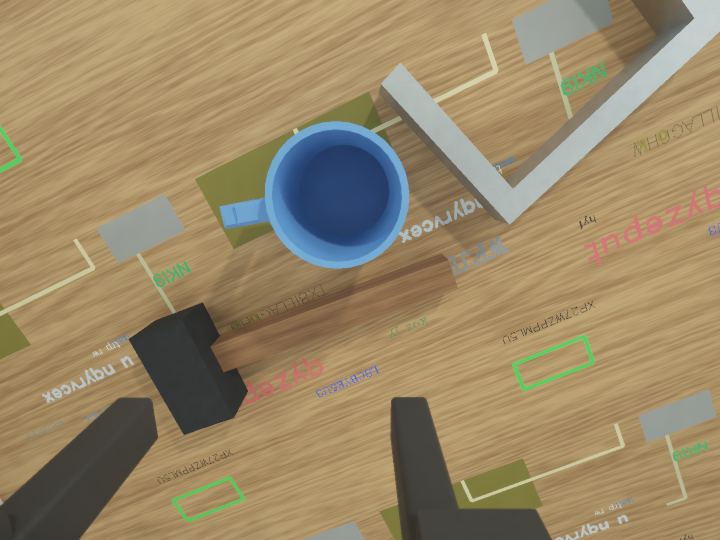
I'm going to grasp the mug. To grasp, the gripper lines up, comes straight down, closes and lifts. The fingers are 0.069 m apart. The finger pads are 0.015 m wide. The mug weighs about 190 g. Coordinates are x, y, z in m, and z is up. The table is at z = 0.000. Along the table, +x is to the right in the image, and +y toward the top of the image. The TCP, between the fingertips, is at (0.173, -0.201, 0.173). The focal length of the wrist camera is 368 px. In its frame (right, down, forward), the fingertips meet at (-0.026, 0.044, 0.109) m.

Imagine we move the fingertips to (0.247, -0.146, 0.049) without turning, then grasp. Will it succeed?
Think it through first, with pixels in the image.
Open fingertips: (384, 202) and (502, 202)
Their height above the table: 0.049 m
Way in: clear.
The fingers overlap it by 0.039 m from their tips.
Width at the pads: 0.003 m
Once gripped, the pads press on it head-on.
Weight: about 190 g
Center of mass: (331, 195), 0.039 m horizontally from the middle of where it's gripped
The pads can hold that.
Answer: Yes

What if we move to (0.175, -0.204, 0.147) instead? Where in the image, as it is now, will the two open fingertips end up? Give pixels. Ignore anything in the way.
(199, 378) and (388, 378)

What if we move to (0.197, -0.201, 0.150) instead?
(257, 377) and (451, 377)

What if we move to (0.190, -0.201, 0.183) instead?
(197, 441) and (454, 441)

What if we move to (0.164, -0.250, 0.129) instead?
(204, 452) and (359, 452)

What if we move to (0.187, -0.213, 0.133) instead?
(247, 380) and (416, 380)

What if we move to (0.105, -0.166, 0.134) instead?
(19, 269) and (203, 268)

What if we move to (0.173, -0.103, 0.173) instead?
(99, 49) and (398, 47)
